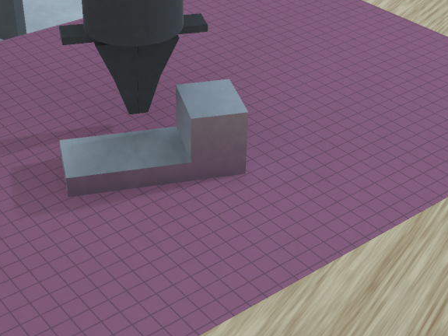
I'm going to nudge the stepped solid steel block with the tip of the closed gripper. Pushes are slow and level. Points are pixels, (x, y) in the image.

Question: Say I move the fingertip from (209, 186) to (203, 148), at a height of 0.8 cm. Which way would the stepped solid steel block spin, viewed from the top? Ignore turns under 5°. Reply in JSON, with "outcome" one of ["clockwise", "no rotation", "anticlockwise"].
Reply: {"outcome": "anticlockwise"}
